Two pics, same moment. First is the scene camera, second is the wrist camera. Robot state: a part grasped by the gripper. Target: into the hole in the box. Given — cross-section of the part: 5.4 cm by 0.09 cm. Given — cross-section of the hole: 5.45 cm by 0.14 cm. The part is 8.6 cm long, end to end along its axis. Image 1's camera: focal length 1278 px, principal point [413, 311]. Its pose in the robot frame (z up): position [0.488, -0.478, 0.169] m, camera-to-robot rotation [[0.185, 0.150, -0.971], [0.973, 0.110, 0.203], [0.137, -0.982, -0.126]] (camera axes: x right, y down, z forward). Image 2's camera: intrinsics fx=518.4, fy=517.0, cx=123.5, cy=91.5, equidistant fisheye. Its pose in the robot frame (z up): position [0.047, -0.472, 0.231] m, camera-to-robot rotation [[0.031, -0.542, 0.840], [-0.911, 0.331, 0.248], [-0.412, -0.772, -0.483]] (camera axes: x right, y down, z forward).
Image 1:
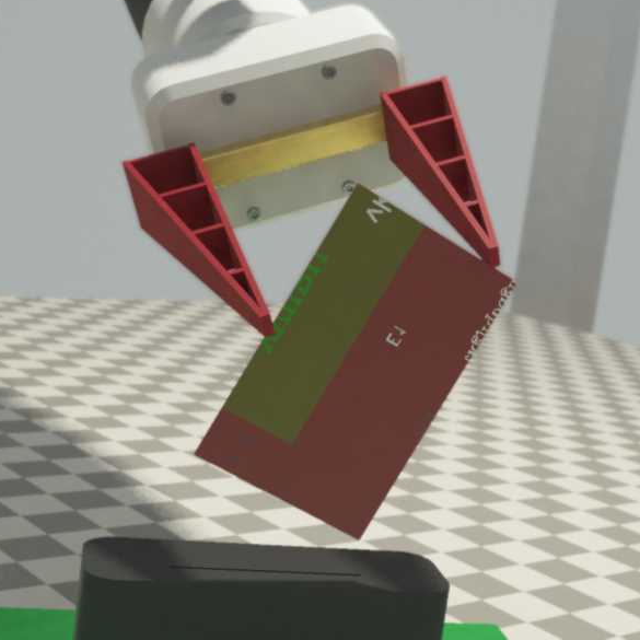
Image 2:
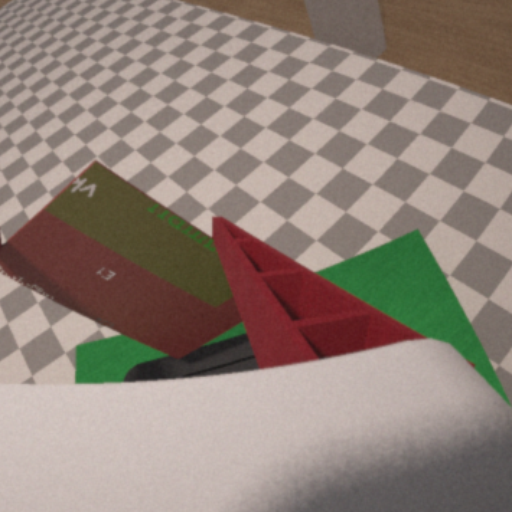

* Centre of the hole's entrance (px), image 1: [267, 571]
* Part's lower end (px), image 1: [278, 498]
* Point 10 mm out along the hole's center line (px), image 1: [271, 537]
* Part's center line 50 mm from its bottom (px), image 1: [371, 344]
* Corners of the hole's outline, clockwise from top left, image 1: [172, 566], [357, 574], [358, 576], [173, 567]
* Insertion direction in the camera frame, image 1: [-0.14, 0.98, 0.13]
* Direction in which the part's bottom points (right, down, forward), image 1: [-0.52, 0.85, 0.03]
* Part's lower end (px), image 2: [232, 327]
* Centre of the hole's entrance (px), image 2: [248, 358]
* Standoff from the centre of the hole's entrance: 22 mm
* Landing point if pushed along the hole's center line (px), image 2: [247, 352]
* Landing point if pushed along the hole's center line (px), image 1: [268, 574]

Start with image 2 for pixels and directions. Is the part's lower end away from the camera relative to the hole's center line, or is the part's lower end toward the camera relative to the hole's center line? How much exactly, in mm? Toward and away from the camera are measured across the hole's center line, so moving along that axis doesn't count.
Away, 3 mm

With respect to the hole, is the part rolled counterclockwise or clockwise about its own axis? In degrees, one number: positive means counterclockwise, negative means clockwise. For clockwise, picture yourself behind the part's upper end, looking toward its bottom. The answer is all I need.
0.0

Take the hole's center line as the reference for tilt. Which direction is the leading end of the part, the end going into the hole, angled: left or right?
right

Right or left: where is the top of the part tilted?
left

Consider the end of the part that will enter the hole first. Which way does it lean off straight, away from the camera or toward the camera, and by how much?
Toward the camera, 8.5°

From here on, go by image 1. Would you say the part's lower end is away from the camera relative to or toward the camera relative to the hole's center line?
Toward

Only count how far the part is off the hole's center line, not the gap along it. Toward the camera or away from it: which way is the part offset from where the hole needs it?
Toward
